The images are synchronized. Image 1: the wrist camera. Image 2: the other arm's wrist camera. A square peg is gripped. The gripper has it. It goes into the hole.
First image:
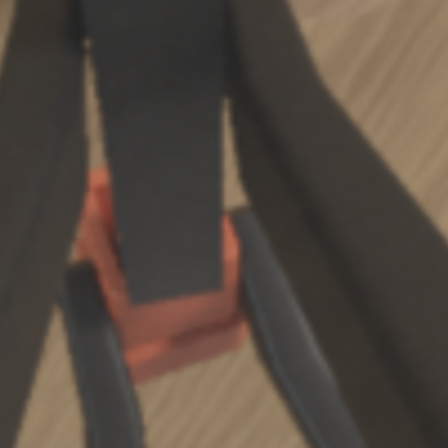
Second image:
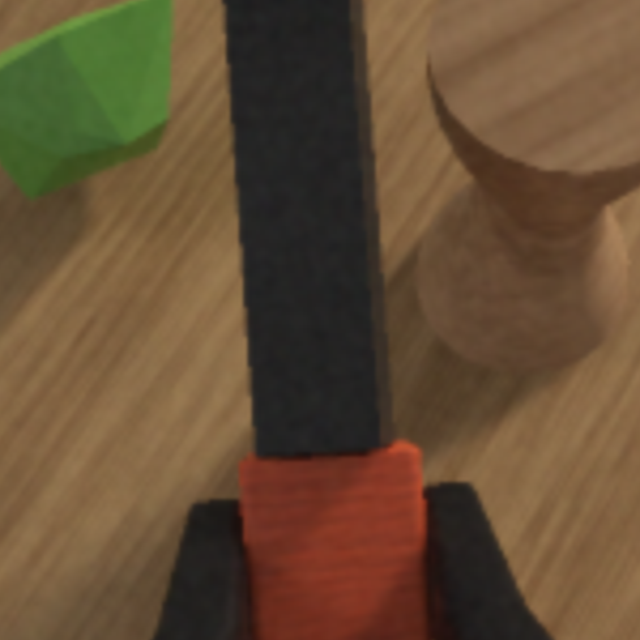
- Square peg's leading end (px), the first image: [167, 254]
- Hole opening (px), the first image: [152, 214]
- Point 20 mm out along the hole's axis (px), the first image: [146, 150]
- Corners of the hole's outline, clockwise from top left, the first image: [90, 186], [182, 155], [216, 243], [121, 275]
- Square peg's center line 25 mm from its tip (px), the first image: [161, 175]
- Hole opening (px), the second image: [328, 450]
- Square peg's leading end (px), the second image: [327, 451]
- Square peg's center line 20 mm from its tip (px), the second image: [313, 255]
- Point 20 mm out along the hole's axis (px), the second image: [315, 262]
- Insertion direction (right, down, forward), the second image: [0.07, 1.00, -0.01]
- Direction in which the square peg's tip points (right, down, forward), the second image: [0.07, 1.00, -0.01]
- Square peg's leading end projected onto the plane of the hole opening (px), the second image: [327, 453]
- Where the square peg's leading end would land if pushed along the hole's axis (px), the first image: [167, 255]
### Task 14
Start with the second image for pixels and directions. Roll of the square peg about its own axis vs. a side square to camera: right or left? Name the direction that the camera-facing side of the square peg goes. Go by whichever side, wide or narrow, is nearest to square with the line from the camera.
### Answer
Left
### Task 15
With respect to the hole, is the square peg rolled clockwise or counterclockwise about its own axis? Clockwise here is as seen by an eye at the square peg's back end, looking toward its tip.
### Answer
Clockwise
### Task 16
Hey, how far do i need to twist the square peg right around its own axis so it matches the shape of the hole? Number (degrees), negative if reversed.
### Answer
9
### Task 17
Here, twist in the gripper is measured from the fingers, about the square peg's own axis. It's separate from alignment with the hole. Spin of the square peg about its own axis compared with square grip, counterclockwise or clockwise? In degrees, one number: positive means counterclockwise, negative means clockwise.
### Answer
6
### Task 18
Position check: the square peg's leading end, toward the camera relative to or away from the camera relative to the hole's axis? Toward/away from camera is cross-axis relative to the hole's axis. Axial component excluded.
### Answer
Toward
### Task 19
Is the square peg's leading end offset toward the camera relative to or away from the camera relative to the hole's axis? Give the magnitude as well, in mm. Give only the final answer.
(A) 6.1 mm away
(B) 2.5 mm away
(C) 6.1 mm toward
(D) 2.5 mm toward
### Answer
C
